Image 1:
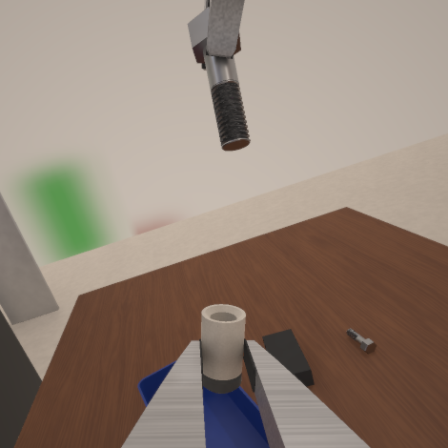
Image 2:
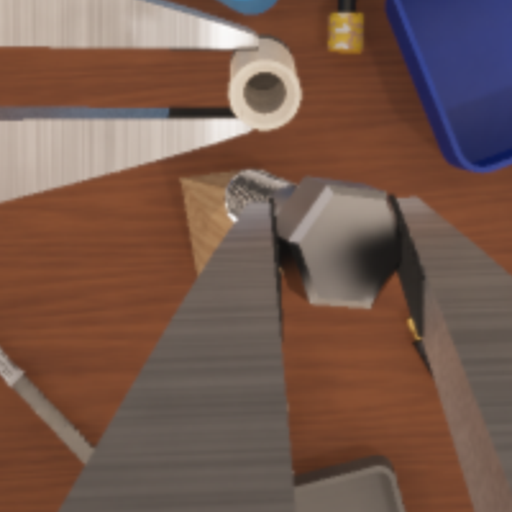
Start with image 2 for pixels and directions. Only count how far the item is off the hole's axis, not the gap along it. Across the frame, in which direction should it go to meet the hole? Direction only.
right

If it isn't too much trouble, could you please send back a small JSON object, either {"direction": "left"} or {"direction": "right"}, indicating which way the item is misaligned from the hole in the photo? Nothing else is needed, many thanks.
{"direction": "left"}

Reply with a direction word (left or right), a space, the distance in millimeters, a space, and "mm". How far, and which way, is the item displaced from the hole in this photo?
left 4.5 mm

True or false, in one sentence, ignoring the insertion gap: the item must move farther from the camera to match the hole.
False, it must not move farther from the camera.

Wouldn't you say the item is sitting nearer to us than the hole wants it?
No

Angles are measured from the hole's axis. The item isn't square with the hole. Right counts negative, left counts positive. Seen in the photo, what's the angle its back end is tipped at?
-19.0°

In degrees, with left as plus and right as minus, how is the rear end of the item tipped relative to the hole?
-19.0°

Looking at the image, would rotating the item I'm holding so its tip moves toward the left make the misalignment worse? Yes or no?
Yes

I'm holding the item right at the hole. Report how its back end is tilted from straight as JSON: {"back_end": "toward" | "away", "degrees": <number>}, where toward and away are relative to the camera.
{"back_end": "toward", "degrees": 10.5}

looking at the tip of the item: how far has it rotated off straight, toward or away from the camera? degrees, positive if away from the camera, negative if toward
+10.5°

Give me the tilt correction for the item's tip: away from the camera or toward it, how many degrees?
Toward the camera, 10.5°
